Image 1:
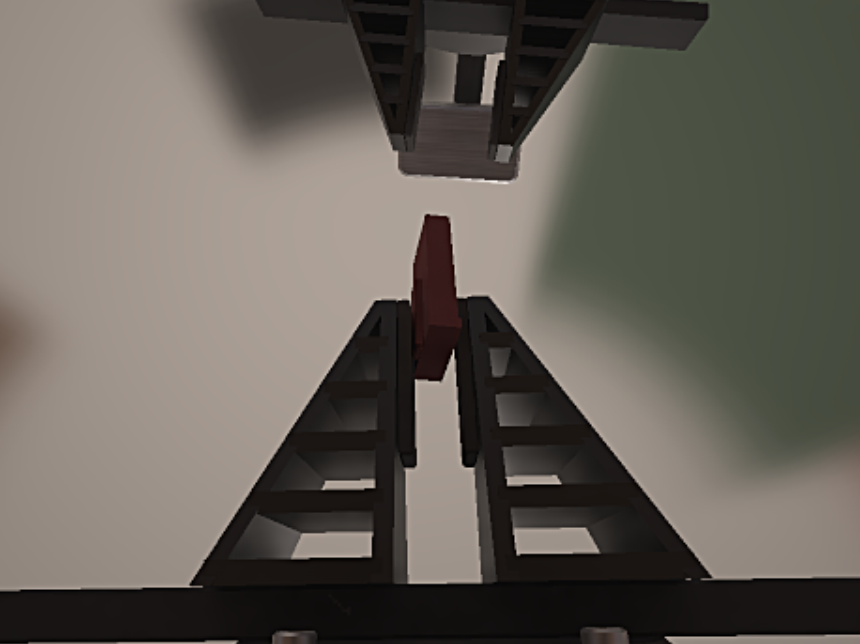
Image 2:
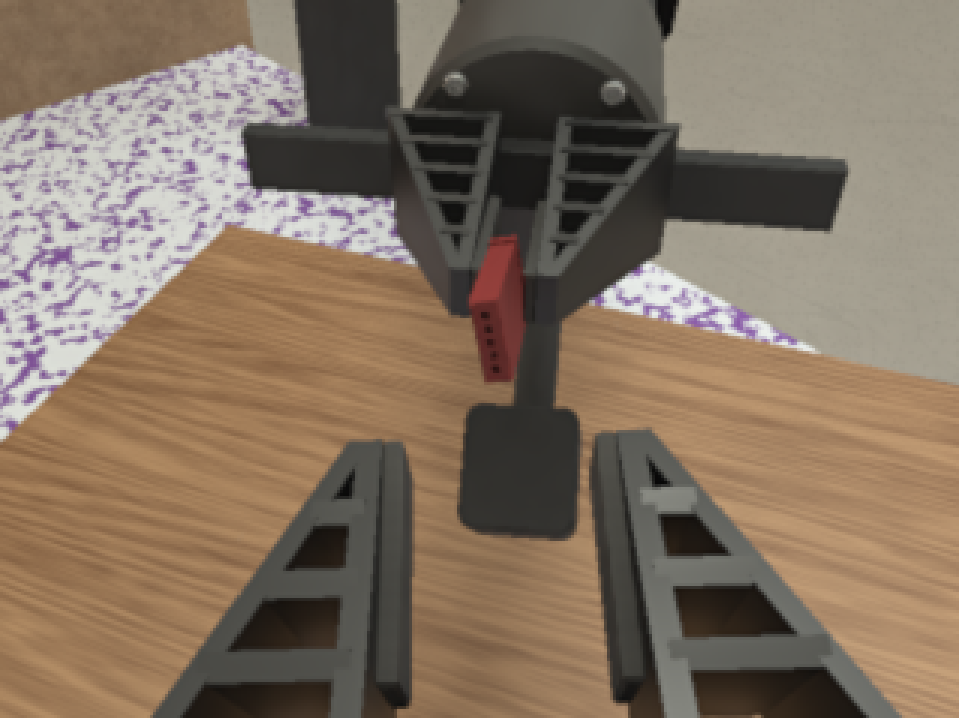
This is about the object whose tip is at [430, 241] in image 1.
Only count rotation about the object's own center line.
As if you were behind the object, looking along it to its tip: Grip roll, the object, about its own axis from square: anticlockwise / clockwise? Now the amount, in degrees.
12° clockwise

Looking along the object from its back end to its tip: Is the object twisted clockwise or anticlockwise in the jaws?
clockwise

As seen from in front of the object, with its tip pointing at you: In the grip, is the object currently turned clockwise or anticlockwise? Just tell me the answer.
anticlockwise

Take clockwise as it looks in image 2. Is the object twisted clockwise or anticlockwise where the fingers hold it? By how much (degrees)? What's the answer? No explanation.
12° anticlockwise
